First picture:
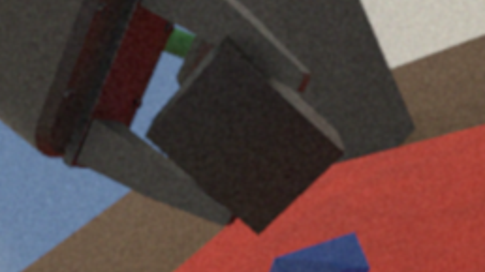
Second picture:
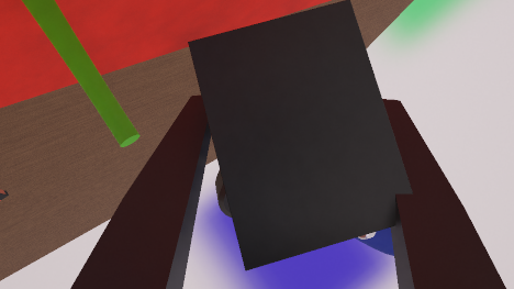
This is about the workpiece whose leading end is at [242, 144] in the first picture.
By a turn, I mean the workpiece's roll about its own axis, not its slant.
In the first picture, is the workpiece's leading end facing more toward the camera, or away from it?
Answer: Toward
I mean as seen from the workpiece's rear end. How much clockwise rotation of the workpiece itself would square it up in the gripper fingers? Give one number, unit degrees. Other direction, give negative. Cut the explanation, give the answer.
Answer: 17
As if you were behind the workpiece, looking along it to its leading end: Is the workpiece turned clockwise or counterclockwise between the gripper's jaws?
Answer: Counterclockwise
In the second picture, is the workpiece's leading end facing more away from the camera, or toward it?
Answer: Away
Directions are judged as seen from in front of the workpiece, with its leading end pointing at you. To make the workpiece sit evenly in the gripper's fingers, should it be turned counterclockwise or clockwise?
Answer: Counterclockwise
